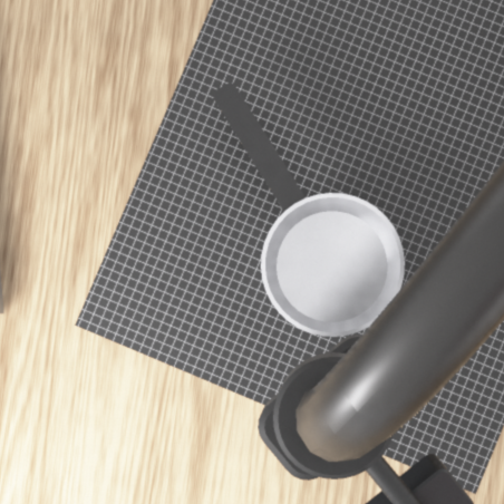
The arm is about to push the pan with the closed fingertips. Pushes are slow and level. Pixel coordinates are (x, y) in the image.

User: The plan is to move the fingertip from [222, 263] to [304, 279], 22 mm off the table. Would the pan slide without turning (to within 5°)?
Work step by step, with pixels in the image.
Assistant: In the image, it goes mostly right.
The center of mass is at [327, 257].
The push's line passes below the center of mass.
Pushing right, below the center of mass, turns it counterclockwise.
Answer: No.
